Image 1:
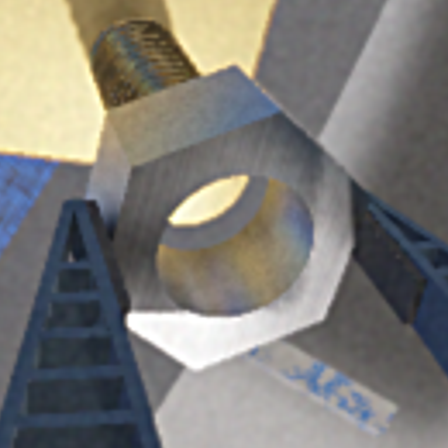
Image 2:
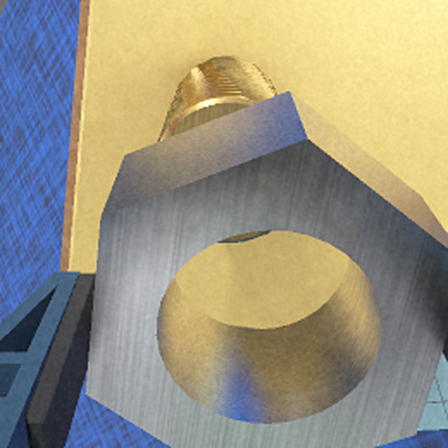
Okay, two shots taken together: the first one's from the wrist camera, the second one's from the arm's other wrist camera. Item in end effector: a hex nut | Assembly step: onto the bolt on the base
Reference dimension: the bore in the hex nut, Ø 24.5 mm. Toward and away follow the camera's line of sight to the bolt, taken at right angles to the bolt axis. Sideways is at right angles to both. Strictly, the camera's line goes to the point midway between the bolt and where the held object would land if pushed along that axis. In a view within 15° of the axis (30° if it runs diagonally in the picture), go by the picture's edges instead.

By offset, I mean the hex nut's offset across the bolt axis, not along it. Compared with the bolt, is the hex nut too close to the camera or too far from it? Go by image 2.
Too far

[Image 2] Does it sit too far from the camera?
Yes.

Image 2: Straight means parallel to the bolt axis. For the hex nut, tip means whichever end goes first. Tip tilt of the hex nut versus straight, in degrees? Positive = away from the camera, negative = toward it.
-4°

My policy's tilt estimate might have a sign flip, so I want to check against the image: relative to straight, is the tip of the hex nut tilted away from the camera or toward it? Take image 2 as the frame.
The tip is tilted toward the camera.

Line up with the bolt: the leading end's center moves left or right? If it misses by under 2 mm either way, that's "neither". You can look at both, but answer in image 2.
Left

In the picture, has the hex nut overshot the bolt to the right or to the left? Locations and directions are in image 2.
It has overshot to the right.
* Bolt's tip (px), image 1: [194, 174]
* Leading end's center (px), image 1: [200, 187]
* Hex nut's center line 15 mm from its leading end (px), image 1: [226, 232]
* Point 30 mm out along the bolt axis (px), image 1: [241, 271]
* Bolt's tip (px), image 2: [228, 173]
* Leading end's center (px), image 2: [259, 251]
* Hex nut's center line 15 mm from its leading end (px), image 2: [265, 307]
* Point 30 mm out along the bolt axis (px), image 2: [231, 244]
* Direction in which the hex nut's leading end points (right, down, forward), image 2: [0.02, -0.40, 0.92]
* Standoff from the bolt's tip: 15.2 mm
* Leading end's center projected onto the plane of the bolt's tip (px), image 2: [254, 215]
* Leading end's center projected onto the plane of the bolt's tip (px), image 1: [178, 143]

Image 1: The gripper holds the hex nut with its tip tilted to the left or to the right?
The tip is tilted to the left.

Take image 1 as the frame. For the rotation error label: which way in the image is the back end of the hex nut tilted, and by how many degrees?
Right, 2°
